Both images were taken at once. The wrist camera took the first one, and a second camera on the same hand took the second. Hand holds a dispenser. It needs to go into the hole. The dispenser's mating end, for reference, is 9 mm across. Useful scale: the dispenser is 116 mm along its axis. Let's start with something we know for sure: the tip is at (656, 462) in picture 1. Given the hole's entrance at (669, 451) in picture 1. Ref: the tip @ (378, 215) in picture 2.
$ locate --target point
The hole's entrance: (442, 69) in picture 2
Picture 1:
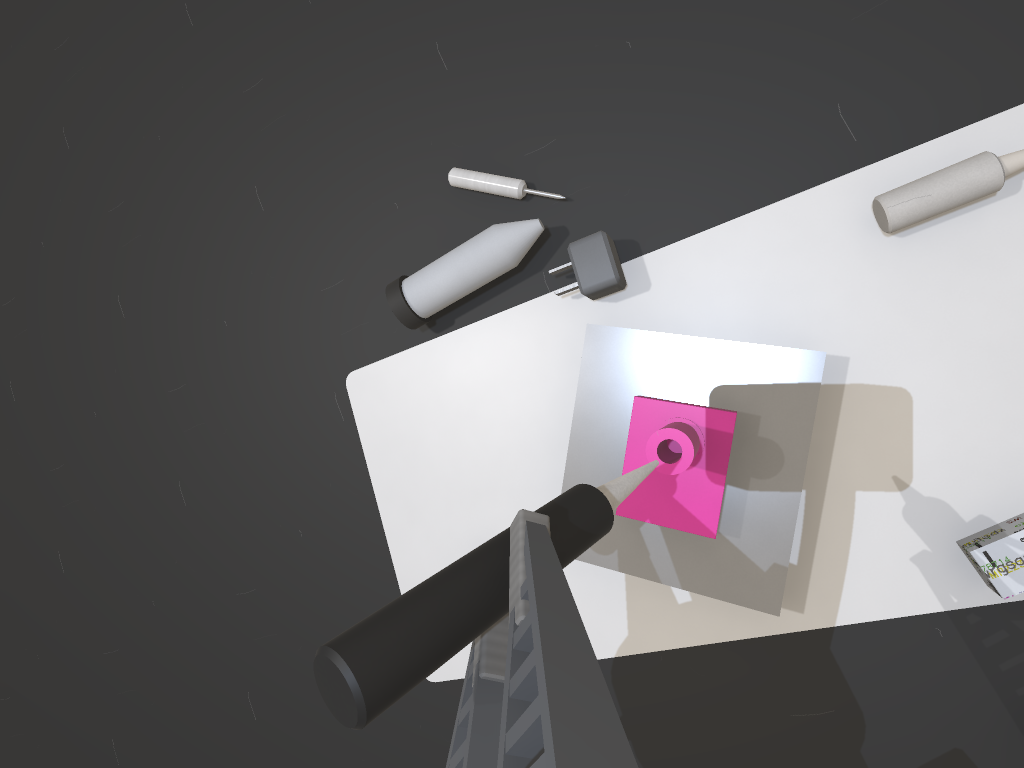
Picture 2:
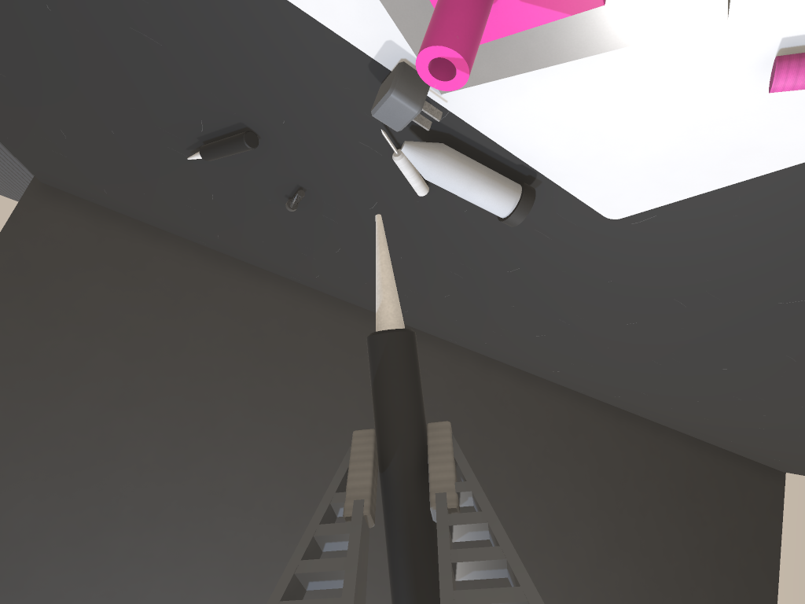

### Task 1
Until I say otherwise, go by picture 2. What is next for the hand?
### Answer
Tilt the dispenser's rear end 23.9 deg left, pivoting on its tip. Move the dispenser 4 mm right and 1 mm towards the camera. Then guide it straight in.
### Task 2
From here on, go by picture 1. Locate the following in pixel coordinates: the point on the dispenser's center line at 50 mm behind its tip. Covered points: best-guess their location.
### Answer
(564, 527)
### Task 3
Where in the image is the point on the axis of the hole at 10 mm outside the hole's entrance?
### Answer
(666, 454)
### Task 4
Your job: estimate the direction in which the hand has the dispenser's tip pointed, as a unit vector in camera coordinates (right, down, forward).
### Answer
[0.65, -0.23, 0.72]
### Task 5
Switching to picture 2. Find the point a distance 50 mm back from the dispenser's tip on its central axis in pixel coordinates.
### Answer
(395, 373)
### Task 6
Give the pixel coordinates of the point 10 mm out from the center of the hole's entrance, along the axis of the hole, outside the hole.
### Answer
(434, 92)
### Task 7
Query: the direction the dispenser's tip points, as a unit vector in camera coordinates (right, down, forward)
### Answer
[-0.11, -0.98, 0.19]
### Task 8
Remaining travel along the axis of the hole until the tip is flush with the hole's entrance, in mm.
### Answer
60 mm
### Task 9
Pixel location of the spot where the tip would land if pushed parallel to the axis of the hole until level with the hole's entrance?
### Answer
(430, 68)
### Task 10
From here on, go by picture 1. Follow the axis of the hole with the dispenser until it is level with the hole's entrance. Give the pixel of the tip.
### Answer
(675, 443)
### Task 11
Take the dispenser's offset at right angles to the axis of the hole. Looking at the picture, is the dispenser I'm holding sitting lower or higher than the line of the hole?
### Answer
higher
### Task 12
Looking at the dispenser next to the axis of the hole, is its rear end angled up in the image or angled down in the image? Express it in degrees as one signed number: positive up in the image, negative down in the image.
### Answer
-13.1
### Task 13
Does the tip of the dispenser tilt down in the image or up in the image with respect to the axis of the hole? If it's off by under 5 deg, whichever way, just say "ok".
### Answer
Up
